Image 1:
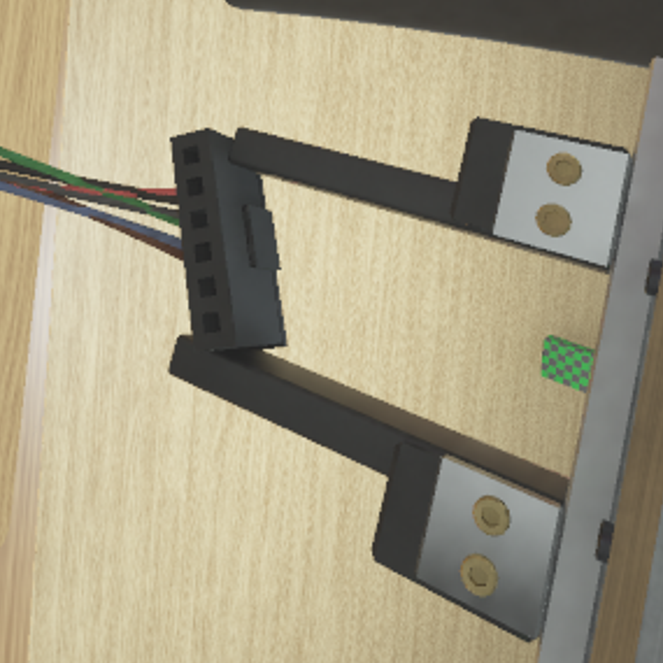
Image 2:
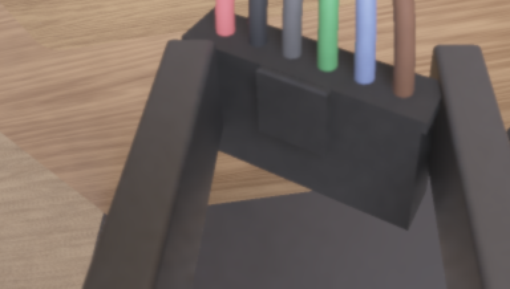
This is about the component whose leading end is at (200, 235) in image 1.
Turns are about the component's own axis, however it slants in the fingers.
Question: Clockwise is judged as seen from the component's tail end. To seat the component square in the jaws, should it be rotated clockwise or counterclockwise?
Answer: counterclockwise
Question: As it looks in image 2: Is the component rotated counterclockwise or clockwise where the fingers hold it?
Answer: clockwise
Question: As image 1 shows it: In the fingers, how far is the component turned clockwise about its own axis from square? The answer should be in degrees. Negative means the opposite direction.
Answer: -26
